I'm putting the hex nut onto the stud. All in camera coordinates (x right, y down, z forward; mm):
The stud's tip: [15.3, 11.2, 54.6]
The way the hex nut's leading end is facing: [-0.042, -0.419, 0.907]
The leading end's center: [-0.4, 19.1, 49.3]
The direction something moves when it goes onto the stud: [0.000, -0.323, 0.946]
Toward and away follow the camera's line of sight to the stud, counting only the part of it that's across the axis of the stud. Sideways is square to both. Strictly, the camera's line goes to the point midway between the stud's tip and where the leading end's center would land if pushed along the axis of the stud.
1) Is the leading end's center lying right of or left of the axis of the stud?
left

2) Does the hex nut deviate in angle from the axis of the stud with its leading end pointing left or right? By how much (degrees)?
left, 1.0 degrees

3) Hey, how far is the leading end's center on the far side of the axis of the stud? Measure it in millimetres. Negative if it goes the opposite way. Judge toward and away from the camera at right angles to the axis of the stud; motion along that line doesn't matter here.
+2.0

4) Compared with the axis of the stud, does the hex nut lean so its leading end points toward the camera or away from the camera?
toward
